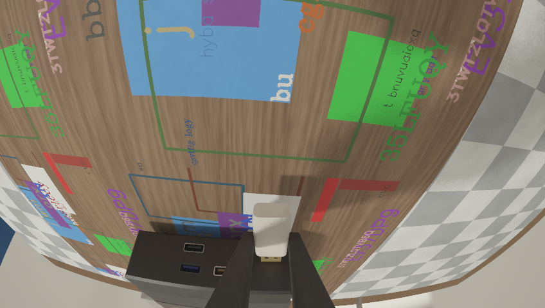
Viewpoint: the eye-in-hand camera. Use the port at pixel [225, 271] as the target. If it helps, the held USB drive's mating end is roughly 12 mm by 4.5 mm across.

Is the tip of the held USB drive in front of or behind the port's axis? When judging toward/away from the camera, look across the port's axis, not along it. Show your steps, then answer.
Tip at (271, 258), port at (225, 271)
Gap along the axis ≈ 1.6 mm
Pushed straight in, it lands at (271, 259)
Its miss has a component of 3.9 px away from the viewer
Scale that way ≈ 1.5 px/mm
Offset = 3.9 / 1.5 = 2.6 mm
So: behind
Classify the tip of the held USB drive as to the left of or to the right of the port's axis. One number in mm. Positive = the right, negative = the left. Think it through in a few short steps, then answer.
Tip at (271, 258), port at (225, 271)
Gap along the axis ≈ 1.6 mm
Pushed straight in, it lands at (271, 259)
Its miss has a component of 47.7 px to the right
Scale that way ≈ 1.66 px/mm
Offset = 47.7 / 1.66 = 28.7 mm
So: 28.7
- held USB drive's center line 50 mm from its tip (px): (271, 213)
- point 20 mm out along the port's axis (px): (219, 258)
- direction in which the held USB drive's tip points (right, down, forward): [-0.01, 0.73, 0.68]
